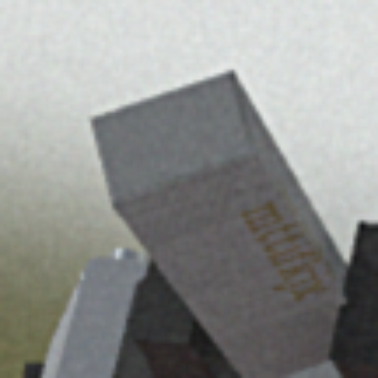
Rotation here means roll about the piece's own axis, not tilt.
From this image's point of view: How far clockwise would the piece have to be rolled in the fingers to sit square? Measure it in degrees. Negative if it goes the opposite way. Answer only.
27.2
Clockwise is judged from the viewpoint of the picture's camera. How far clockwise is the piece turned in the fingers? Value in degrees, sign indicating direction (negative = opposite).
-27.2
